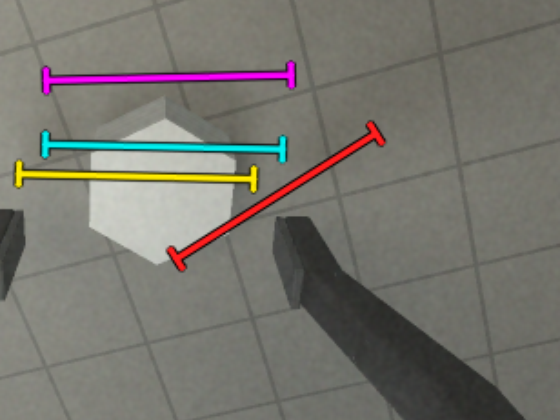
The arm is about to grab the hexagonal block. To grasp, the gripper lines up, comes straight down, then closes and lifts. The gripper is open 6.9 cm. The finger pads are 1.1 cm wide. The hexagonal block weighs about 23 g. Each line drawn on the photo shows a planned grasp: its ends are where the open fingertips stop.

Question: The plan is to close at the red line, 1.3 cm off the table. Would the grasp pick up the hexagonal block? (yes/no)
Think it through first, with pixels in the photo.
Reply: Open fingertips: [176, 258] and [375, 133]
Way in: a finger hits the hexagonal block at [165, 257].
Answer: no
